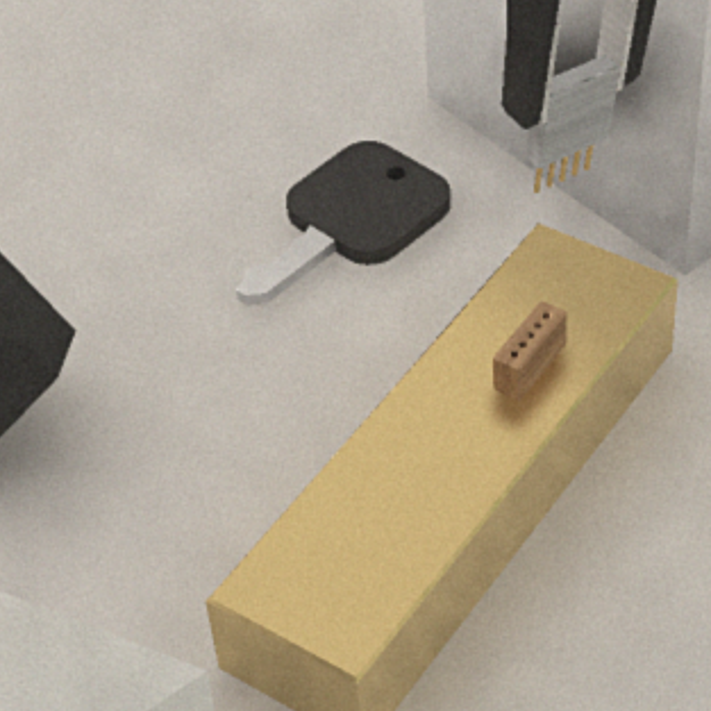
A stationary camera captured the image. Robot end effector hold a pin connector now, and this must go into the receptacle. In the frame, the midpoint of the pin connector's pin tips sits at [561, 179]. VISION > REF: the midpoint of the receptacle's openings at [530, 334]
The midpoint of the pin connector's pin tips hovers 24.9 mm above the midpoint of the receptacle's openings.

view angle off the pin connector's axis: 48.6°
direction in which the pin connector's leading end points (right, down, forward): [-0.03, 0.67, 0.75]
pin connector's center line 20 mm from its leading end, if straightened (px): [563, 79]
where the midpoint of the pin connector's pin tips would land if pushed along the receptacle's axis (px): [559, 291]
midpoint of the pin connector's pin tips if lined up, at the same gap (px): [530, 223]
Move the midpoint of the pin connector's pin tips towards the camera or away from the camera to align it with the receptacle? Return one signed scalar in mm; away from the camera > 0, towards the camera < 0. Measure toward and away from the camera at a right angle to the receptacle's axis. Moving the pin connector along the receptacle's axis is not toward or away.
-10.2
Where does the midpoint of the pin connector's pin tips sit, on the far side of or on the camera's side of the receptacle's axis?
far side
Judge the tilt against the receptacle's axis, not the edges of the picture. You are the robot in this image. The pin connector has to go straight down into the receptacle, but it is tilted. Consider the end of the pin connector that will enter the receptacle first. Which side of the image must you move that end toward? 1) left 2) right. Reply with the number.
2
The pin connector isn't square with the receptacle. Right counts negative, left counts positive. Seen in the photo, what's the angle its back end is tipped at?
-5.7°
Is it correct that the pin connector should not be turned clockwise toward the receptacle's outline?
Yes
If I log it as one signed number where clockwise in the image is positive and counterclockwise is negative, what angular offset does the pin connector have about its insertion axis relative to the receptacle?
21.1°
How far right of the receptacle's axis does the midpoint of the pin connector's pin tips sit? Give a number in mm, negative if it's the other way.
4.7
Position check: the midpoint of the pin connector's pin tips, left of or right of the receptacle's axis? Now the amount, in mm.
right, 4.7 mm
